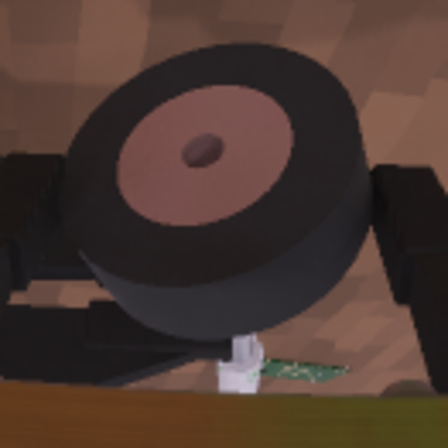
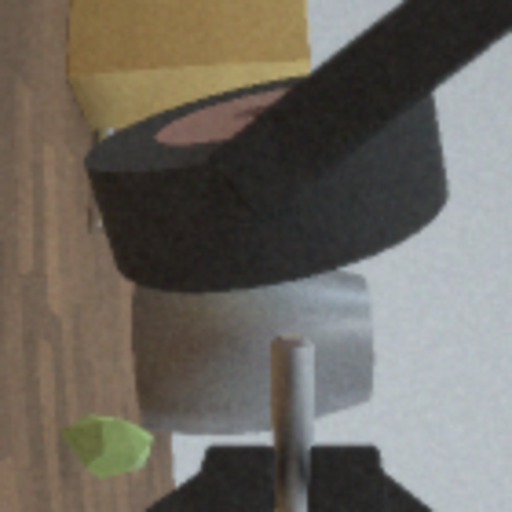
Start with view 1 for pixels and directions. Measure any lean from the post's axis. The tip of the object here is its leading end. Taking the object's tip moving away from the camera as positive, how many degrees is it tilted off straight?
-12°
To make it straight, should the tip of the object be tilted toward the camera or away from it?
The tip should be tilted 12° away from the camera.
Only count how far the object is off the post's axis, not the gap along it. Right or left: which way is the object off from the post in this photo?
It's off to the left.
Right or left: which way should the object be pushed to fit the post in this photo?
It should be pushed to the right.
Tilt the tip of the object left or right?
Left
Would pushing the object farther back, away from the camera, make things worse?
Yes
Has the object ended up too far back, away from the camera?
Yes
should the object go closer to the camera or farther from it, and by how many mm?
closer to the camera, 1.4 mm
